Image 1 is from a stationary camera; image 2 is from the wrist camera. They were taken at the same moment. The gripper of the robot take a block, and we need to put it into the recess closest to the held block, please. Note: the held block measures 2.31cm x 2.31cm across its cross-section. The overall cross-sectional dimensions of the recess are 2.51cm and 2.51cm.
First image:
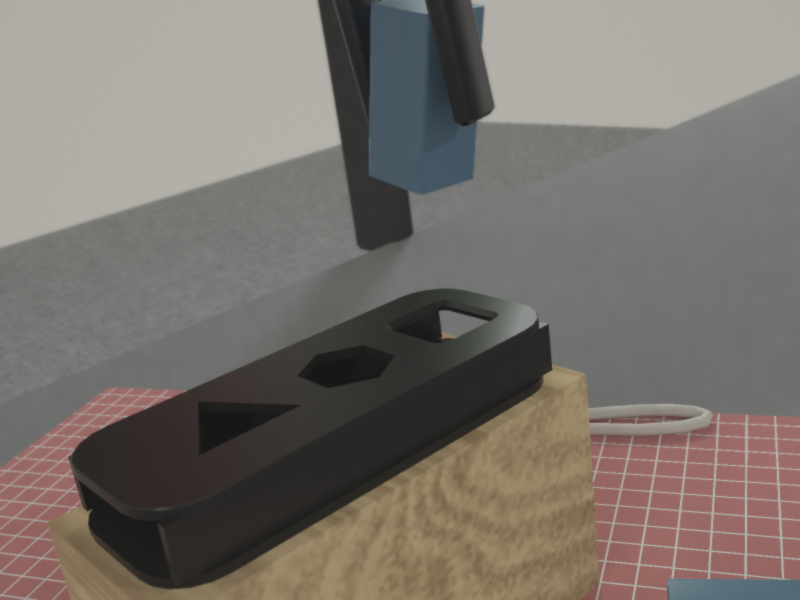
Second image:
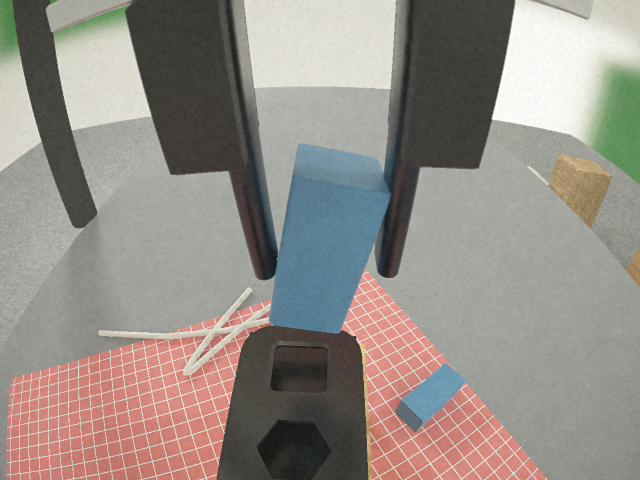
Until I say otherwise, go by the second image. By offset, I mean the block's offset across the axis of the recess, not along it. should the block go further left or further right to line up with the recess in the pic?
further left
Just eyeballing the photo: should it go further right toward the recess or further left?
It should go further left.
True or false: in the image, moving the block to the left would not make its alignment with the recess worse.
True
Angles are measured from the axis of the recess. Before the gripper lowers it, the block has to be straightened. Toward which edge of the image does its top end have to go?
Left
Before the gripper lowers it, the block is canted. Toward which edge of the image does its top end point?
Right
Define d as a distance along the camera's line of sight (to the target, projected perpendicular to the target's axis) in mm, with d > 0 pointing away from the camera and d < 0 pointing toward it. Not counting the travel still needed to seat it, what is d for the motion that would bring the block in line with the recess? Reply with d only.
5.1
